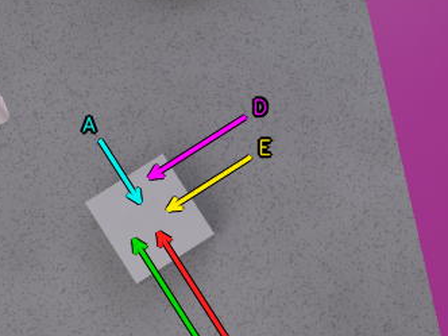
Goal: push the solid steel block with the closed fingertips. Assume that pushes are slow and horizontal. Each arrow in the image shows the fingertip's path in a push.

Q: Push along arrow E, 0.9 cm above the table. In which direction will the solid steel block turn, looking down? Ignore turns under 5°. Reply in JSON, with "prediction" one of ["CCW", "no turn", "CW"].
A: {"prediction": "no turn"}

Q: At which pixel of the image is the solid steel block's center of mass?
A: (152, 221)

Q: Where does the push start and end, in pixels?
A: From (249, 157) to (169, 209)
